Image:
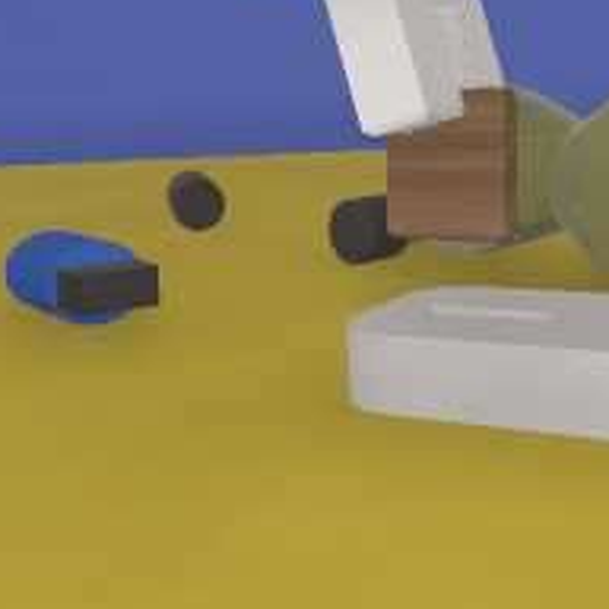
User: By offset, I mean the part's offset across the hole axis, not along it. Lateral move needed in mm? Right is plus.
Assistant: 4.0 mm
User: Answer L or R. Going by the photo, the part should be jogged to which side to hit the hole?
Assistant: R
